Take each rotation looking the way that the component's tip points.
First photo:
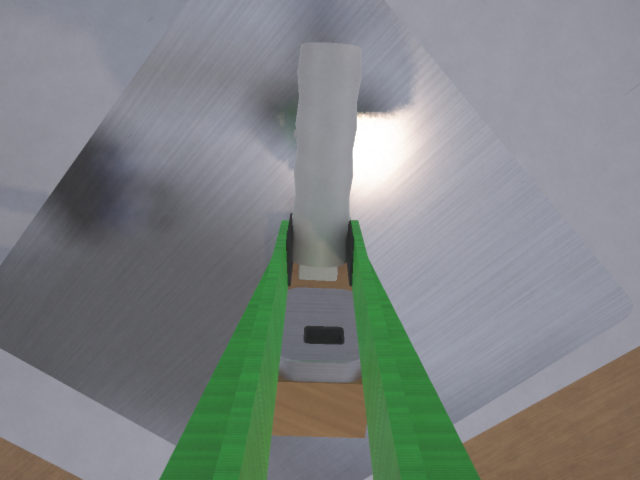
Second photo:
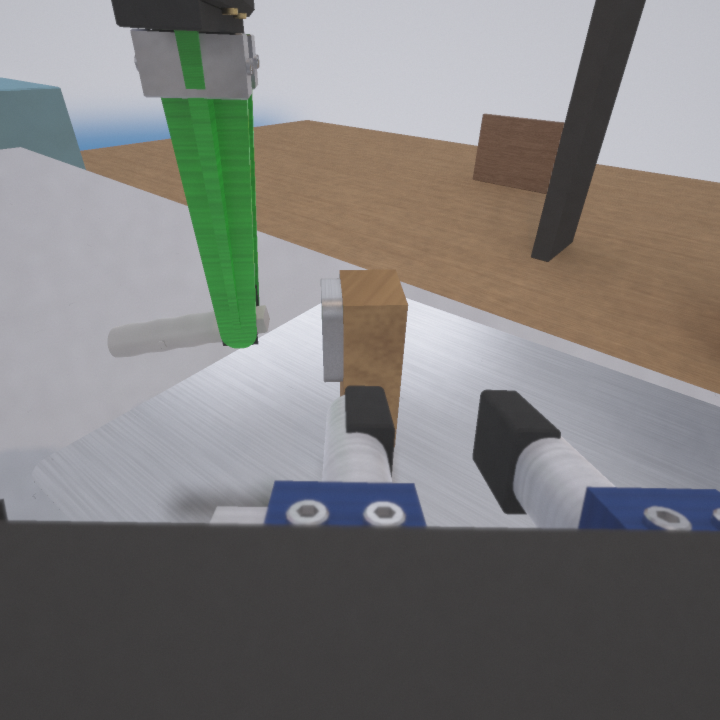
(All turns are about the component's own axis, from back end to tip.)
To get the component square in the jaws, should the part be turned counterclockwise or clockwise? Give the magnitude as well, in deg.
0°
